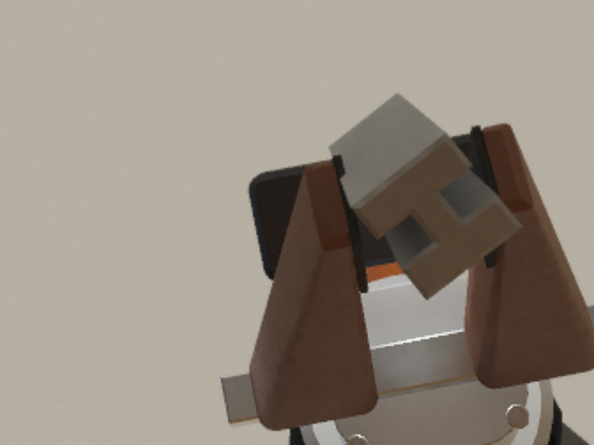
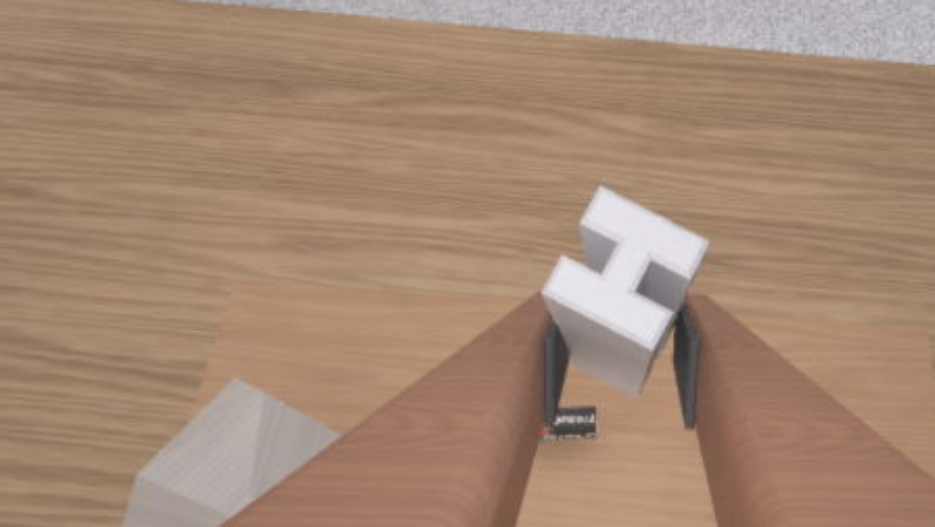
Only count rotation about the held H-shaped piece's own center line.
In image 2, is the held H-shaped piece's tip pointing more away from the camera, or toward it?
Away

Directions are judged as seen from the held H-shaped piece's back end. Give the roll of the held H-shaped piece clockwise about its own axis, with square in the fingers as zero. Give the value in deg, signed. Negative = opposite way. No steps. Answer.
26
